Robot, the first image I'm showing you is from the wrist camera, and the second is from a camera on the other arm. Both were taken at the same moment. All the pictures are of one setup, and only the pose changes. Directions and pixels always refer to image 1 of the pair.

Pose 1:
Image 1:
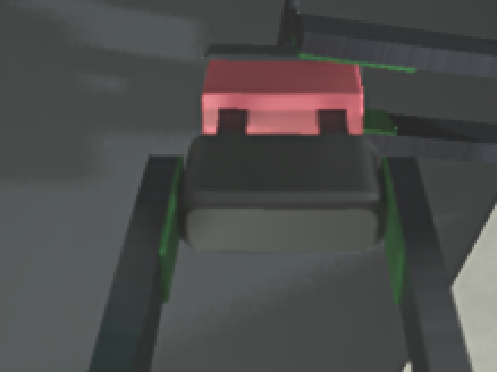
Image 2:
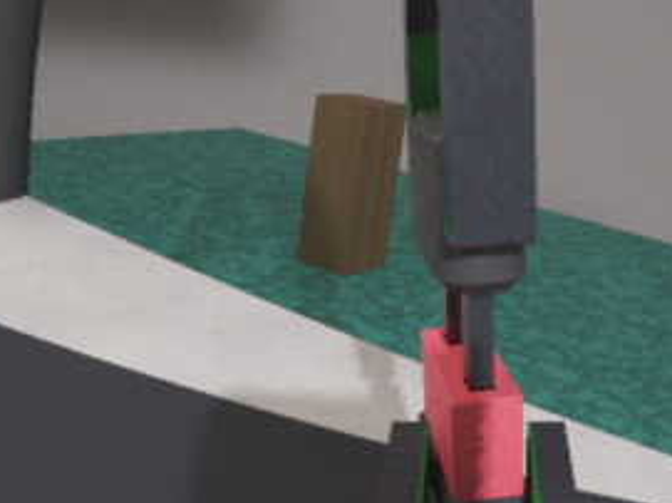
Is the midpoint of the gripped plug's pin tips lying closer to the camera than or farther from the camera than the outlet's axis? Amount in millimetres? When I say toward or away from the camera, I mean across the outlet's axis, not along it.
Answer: 0.0 mm

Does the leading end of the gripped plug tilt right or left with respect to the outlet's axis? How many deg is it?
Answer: 0°

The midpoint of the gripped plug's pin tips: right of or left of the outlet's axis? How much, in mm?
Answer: 0.0 mm
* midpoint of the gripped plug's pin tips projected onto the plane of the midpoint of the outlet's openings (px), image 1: [282, 117]
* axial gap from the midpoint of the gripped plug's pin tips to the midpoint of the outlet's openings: 0.1 mm

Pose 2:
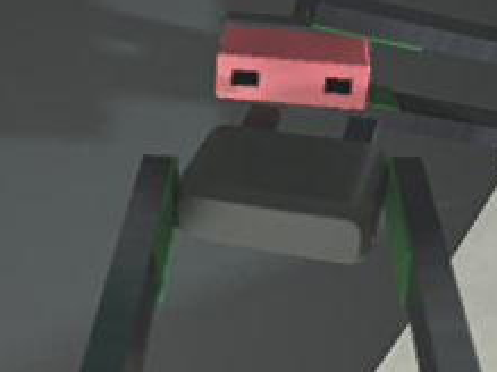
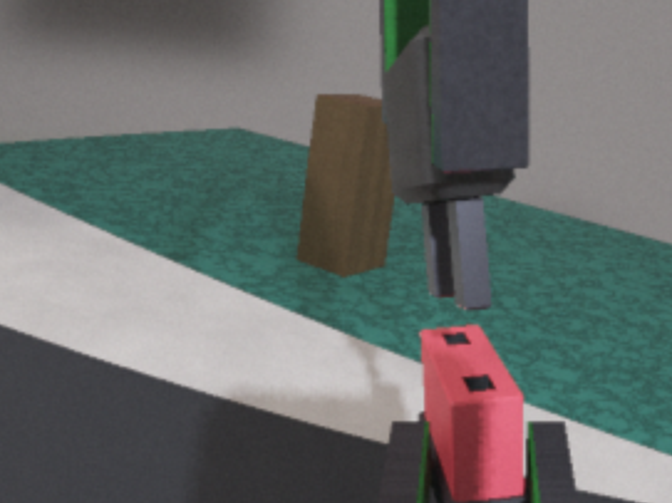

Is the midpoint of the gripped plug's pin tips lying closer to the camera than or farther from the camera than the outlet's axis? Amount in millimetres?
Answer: 2.4 mm farther

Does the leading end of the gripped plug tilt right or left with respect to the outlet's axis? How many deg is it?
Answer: 11° right

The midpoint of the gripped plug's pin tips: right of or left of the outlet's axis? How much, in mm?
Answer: 5.8 mm right
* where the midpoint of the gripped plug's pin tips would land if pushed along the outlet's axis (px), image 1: [315, 92]
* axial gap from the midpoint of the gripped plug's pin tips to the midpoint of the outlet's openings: 12.3 mm

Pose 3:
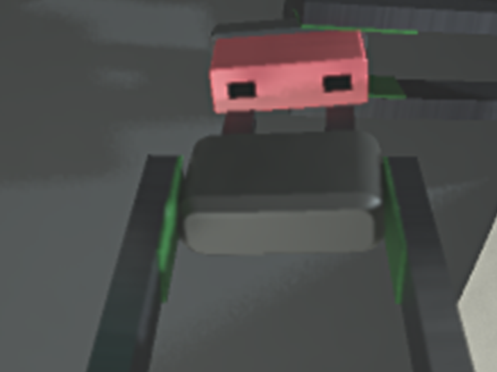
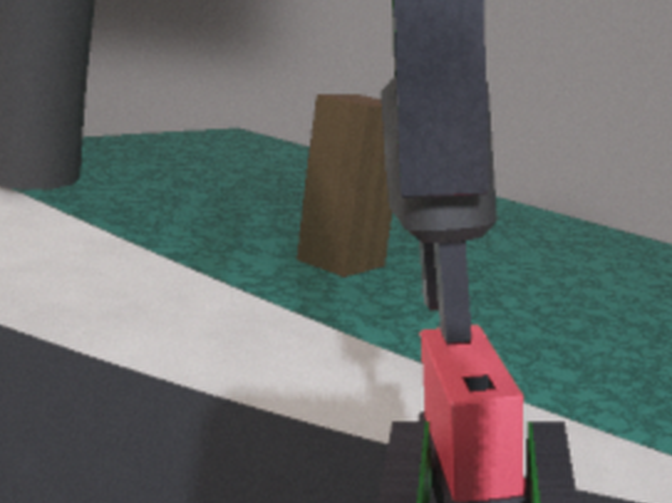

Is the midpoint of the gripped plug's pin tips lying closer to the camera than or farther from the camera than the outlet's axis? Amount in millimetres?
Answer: 3.3 mm farther

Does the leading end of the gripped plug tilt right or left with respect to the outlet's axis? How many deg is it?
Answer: 3° right

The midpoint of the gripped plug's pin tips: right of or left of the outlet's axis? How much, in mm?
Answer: 0.2 mm right
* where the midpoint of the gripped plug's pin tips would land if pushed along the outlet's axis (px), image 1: [290, 99]
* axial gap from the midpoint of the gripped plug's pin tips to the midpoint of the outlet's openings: 7.1 mm
